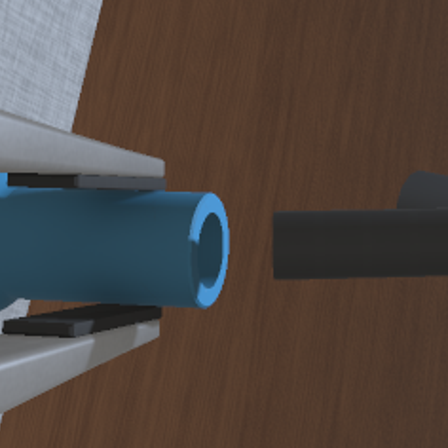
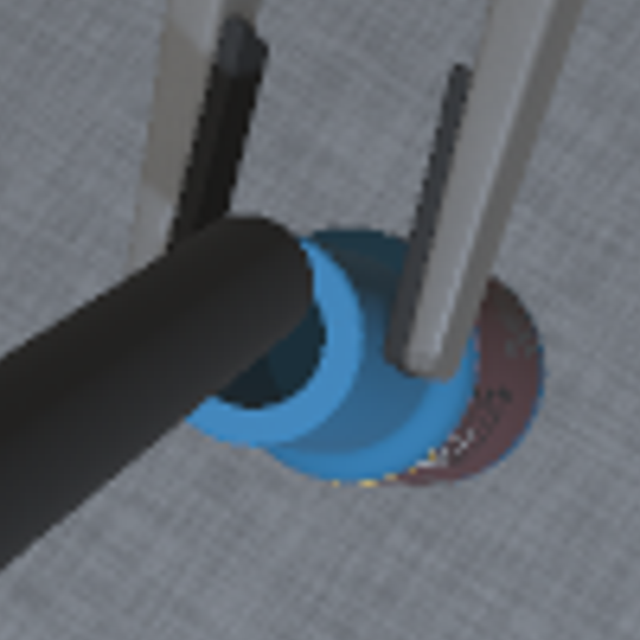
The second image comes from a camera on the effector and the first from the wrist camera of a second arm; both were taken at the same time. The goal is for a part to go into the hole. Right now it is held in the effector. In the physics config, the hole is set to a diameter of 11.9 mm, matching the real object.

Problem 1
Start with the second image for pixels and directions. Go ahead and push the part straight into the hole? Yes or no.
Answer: No. Swing the part's rear end 13° up in the image, pivoting on its tip. Move the part 2.3 mm left and 3.8 mm down in the image. Then guide it straight in.
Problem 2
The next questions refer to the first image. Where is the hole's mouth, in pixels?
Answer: [210, 250]
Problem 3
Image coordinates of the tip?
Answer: [274, 245]
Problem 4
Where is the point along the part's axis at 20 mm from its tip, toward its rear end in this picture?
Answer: [407, 242]
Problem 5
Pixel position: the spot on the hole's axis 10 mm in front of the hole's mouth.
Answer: [273, 253]
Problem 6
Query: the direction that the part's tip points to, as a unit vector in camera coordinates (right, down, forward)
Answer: [-0.99, 0.01, -0.10]
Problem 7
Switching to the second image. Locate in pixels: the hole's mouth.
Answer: [253, 336]
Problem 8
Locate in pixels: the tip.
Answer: [248, 279]
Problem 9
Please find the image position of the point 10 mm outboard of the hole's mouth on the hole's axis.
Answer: [223, 330]
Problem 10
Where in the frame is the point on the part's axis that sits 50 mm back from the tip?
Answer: [69, 409]
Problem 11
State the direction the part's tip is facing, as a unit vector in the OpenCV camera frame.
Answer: [0.12, -0.21, 0.97]
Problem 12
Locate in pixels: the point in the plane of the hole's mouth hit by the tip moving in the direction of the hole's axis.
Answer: [281, 288]
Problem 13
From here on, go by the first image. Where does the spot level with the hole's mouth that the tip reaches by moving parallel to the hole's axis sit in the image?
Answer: [201, 242]
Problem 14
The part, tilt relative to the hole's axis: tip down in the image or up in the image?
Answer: down
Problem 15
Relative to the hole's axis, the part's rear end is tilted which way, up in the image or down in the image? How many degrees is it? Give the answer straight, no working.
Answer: up, 4°
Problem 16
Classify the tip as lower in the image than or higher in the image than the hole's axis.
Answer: higher
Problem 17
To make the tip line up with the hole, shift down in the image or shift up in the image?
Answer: down
